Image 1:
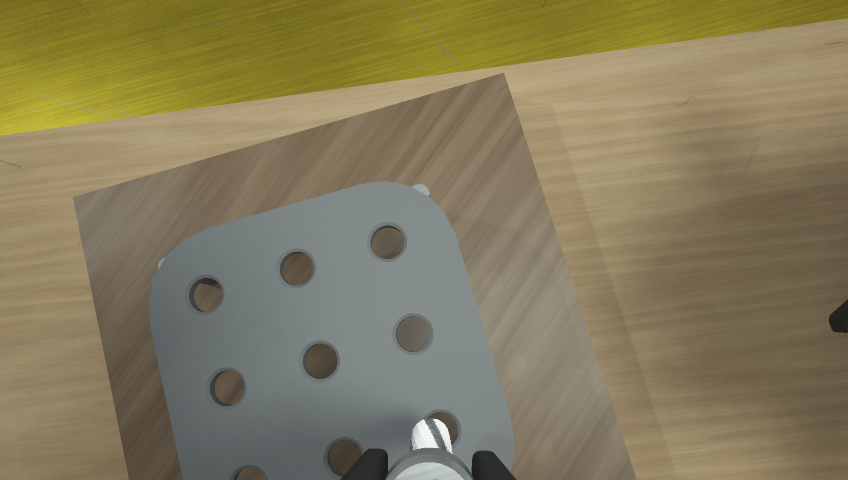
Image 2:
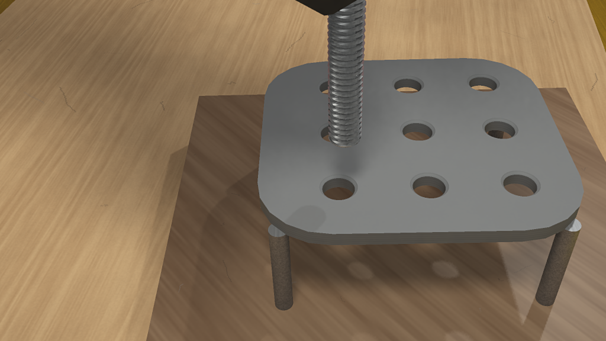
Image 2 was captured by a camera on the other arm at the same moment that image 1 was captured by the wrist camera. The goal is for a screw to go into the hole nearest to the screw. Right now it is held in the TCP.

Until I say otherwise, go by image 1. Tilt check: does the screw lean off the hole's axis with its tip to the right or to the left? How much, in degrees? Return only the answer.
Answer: left, 1°

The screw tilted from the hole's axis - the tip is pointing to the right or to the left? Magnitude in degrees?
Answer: left, 1°

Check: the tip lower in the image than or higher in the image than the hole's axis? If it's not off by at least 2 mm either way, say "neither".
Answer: neither
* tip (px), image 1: [430, 437]
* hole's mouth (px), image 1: [440, 431]
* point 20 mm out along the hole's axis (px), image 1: [439, 447]
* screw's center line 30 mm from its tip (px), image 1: [429, 469]
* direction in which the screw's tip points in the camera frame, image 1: [0.01, 0.15, 0.99]
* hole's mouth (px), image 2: [338, 186]
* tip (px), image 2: [344, 137]
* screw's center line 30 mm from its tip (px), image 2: [346, 26]
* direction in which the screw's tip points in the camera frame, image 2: [0.03, 0.73, 0.68]
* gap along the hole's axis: 14.4 mm
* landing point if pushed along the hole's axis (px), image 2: [344, 182]
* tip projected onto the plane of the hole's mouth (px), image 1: [432, 426]

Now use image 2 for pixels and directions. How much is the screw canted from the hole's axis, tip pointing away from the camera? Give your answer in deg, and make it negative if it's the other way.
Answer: 1

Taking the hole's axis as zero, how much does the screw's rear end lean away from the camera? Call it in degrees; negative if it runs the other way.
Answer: -1
